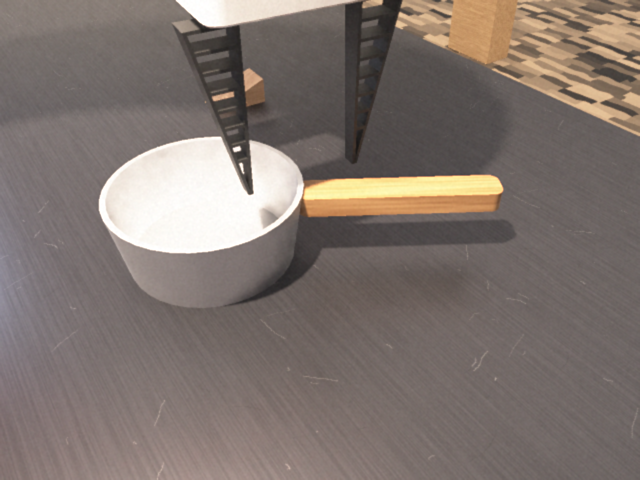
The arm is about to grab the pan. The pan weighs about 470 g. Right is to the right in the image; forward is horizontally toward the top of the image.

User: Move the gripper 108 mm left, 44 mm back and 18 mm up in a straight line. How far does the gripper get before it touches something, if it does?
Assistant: All the way
